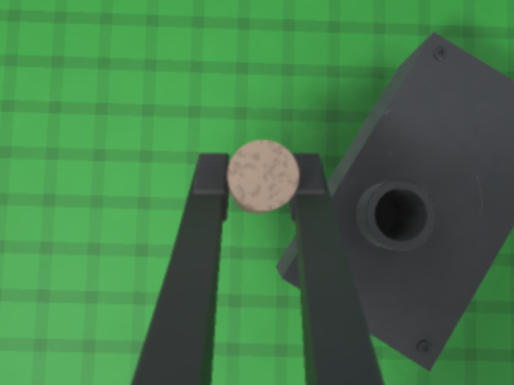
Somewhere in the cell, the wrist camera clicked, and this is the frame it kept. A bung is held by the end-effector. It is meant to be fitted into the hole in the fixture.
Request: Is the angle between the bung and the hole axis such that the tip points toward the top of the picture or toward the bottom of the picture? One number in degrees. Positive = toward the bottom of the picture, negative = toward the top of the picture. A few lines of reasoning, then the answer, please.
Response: Tip at (254, 191)
30 mm back along its center line: (261, 178)
If it were straight, that would be at (255, 186)
The difference has a component of 8.1 px toward the top of the picture
At about 4.33 px/mm, that's 8.1 / 4.33 = 1.9 mm
Its tail end leans asin(1.9 / 30) = 4° that way, so its tip points toward the bottom of the picture
Answer: 4
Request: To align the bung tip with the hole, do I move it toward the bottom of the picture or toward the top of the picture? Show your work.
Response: Tip at (254, 191), hole at (400, 214)
Gap along the axis ≈ 3.6 mm
Pushed straight in, it lands at (254, 192)
Its miss has a component of 22.4 px toward the top of the picture
Scale that way ≈ 3.45 px/mm
Offset = 22.4 / 3.45 = 6.5 mm
Answer: down
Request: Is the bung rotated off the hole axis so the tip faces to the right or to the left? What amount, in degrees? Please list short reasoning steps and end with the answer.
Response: Tip at (254, 191)
30 mm back along its center line: (261, 178)
If it were straight, that would be at (255, 186)
The difference has a component of 5.8 px to the right
At about 4.34 px/mm, that's 5.8 / 4.34 = 1.3 mm
Its tail end leans asin(1.3 / 30) = 2° that way, so its tip points to the left
Answer: 2° left
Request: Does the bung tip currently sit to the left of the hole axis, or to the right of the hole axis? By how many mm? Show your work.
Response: Tip at (254, 191), hole at (400, 214)
Gap along the axis ≈ 3.6 mm
Pushed straight in, it lands at (254, 192)
Its miss has a component of 146.4 px to the left
Scale that way ≈ 3.43 px/mm
Offset = 146.4 / 3.43 = 42.7 mm
Answer: 42.7 mm left
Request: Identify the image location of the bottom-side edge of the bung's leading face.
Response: (254, 213)
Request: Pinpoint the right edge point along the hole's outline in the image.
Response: (427, 214)
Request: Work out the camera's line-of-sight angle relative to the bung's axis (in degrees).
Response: 7
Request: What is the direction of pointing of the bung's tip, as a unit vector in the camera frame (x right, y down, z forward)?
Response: [-0.07, 0.15, 0.99]
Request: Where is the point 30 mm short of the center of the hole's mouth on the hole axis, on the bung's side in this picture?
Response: (435, 214)
